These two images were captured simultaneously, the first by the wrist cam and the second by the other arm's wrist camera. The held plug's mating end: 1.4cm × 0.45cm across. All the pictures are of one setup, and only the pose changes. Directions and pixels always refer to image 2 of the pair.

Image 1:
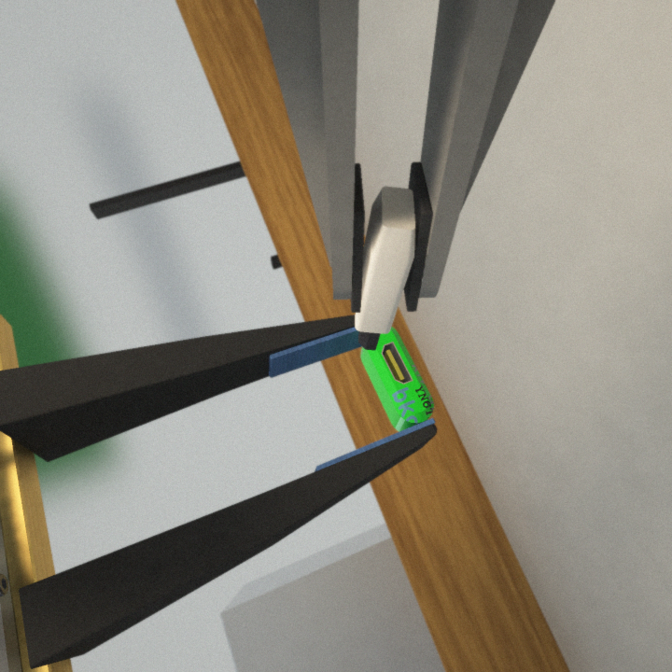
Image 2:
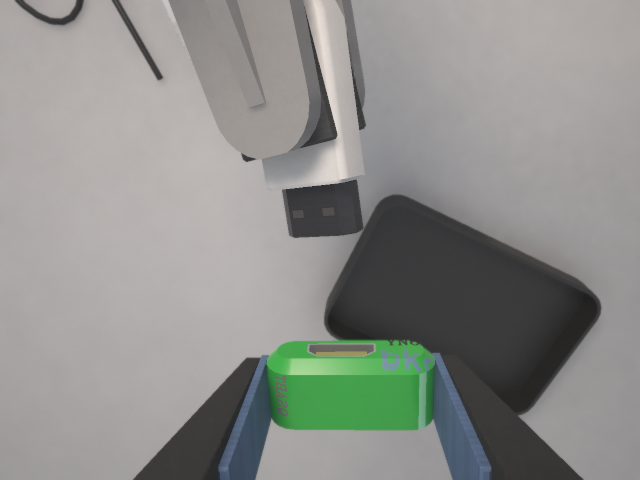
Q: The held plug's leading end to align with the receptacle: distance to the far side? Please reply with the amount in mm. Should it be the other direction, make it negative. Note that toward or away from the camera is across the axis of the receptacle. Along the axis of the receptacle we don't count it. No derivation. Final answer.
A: +11.8
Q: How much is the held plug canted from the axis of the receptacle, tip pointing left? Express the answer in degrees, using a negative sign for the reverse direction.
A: -6
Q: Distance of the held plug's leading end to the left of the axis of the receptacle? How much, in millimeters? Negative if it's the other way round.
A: +2.7
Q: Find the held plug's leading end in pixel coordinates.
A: (323, 234)
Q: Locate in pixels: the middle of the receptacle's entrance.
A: (341, 350)
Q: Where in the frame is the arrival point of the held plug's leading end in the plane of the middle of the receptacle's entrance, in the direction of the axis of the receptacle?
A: (329, 381)
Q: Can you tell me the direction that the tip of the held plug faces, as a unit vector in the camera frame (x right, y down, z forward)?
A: [0.14, 0.98, 0.15]

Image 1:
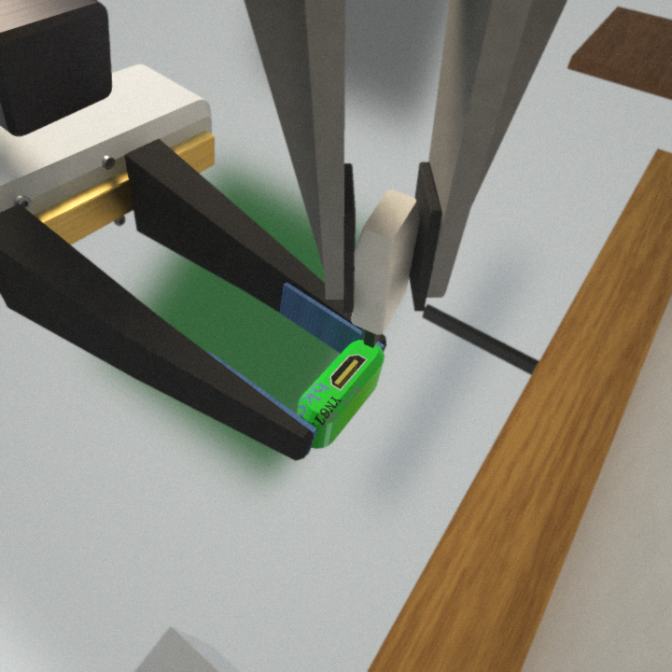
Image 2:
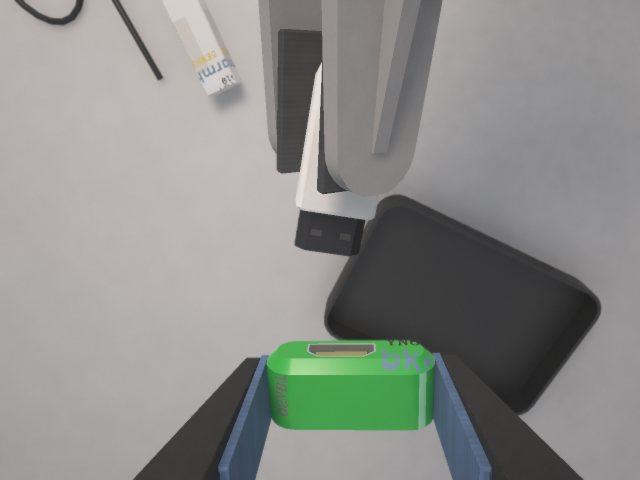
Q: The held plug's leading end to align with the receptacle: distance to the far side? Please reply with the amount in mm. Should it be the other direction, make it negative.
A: -5.2
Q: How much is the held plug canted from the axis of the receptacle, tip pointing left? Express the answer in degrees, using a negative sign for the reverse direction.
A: +12
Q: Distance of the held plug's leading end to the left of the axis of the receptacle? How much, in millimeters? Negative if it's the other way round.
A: +2.4
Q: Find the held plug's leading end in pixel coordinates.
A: (326, 250)
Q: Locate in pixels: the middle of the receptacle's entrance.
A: (341, 350)
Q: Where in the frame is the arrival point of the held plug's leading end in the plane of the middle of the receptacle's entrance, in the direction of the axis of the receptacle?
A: (330, 338)
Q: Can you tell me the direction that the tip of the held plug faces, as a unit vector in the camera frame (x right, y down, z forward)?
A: [-0.17, 0.95, 0.28]

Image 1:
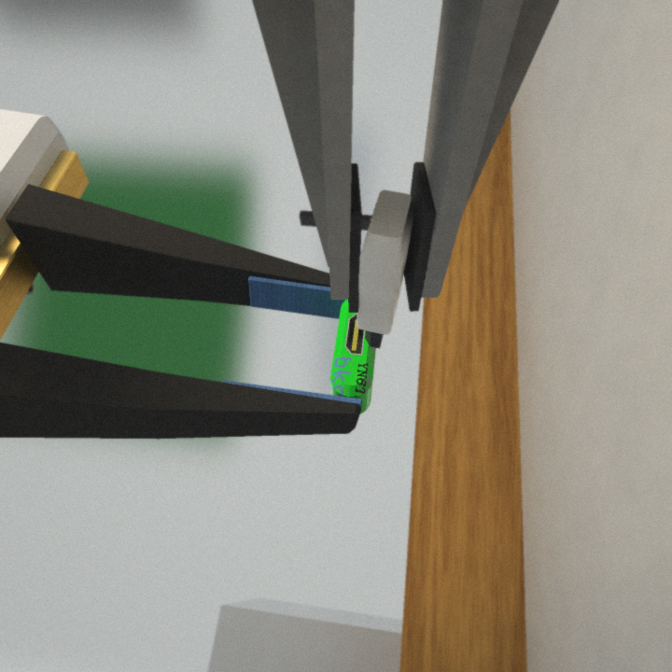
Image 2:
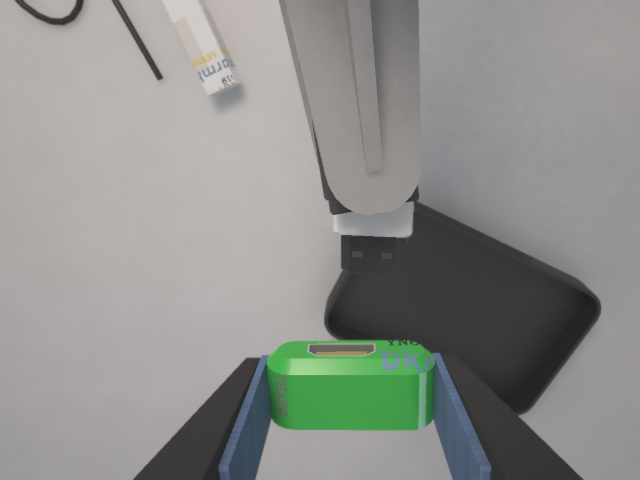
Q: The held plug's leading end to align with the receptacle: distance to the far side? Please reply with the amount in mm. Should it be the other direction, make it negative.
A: -6.3
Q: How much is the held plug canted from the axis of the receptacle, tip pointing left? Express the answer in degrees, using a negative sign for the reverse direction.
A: +2
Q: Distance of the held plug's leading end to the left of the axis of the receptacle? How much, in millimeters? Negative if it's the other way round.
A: -7.2
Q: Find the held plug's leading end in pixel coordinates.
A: (372, 270)
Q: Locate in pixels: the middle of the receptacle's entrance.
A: (341, 350)
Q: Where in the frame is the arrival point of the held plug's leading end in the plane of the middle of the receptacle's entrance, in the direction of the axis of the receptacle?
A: (373, 335)
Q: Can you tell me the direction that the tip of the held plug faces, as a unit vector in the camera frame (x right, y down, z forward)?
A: [0.01, 0.96, 0.27]

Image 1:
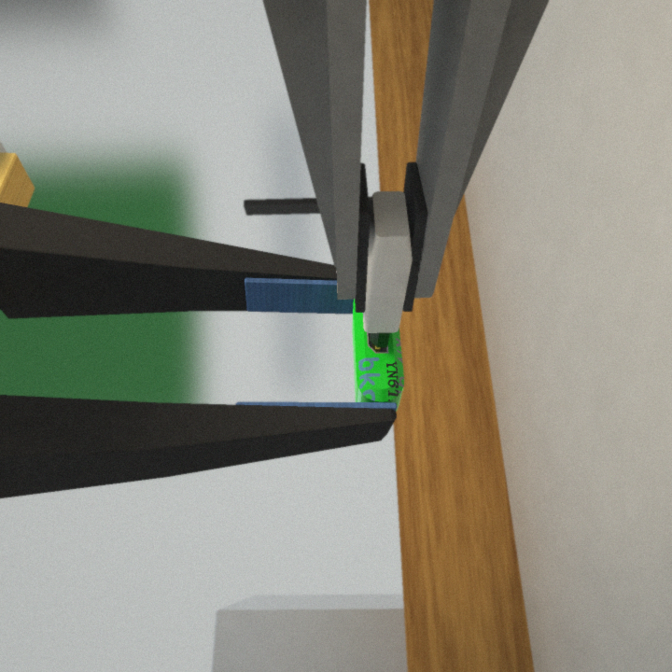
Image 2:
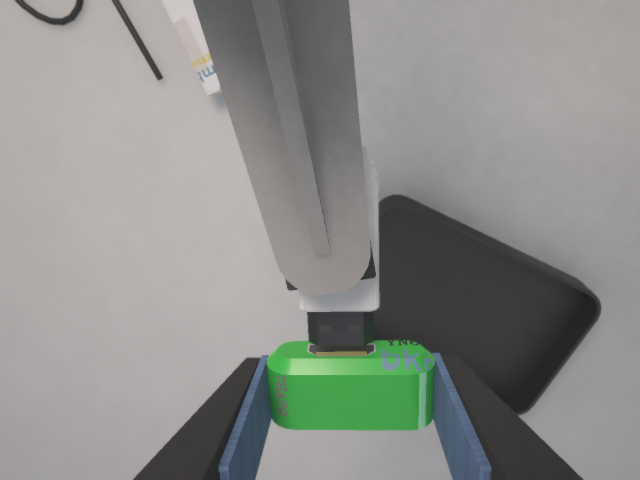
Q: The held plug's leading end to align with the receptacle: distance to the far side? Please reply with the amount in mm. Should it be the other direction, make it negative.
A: 0.0
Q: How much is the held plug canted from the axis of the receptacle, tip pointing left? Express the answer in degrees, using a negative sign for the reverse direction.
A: 0
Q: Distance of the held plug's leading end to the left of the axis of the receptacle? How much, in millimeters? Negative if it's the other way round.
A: 0.0
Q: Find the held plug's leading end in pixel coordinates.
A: (341, 341)
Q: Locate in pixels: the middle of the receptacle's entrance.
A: (341, 350)
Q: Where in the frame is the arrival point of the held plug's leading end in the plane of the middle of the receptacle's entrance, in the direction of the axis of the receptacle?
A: (341, 350)
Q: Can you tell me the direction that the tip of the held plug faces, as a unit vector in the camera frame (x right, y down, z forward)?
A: [0.04, 0.96, 0.29]

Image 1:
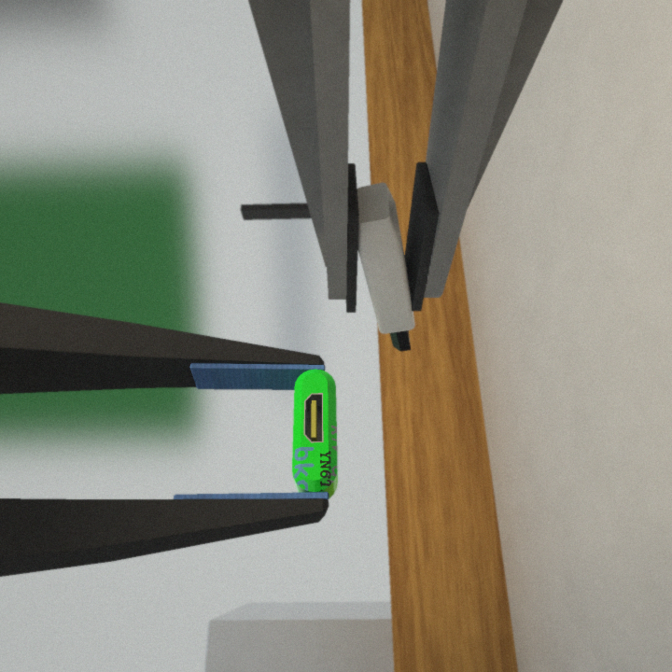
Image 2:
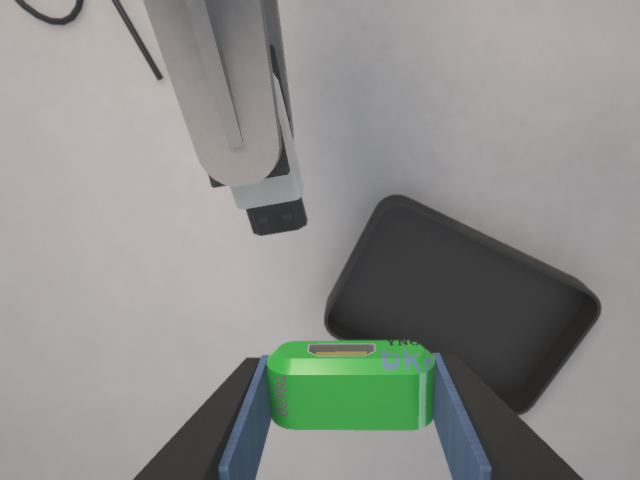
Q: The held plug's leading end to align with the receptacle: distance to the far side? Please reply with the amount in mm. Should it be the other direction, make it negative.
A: -25.4
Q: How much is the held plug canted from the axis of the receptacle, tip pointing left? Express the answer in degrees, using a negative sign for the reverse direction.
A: -10
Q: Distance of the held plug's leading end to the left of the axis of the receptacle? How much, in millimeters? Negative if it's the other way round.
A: +12.8
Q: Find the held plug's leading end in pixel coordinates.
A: (280, 229)
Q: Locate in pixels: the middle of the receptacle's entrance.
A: (341, 350)
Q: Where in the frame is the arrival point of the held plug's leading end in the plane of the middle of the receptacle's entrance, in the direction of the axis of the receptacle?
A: (285, 304)
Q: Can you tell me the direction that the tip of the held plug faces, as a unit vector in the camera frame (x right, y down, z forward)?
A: [0.21, 0.85, 0.48]
